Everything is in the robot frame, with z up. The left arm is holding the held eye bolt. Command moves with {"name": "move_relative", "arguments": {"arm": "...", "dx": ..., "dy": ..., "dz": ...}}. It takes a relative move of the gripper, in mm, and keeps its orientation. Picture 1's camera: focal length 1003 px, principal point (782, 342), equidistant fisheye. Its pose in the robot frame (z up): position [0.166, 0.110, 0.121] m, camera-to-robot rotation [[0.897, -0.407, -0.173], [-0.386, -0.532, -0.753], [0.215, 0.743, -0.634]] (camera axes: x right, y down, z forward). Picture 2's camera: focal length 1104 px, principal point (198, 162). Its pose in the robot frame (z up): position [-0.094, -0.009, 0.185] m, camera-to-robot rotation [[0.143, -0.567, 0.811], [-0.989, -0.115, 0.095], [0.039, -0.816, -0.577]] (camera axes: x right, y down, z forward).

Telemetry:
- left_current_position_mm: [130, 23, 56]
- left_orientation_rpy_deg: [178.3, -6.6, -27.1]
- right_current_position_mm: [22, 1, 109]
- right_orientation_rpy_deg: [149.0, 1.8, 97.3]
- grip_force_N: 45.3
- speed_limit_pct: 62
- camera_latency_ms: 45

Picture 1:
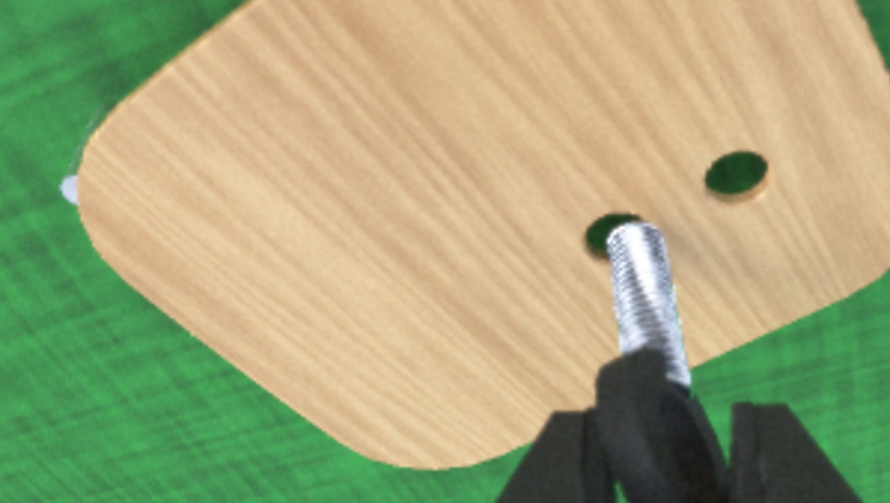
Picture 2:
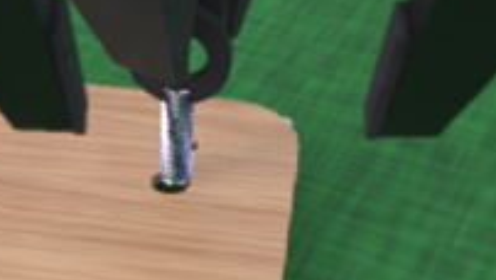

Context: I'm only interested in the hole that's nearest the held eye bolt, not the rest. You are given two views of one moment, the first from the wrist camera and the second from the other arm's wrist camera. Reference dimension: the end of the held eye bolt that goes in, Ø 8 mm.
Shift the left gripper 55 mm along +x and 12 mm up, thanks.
{"name": "move_relative", "arguments": {"arm": "left", "dx": 55, "dy": 0, "dz": 12}}
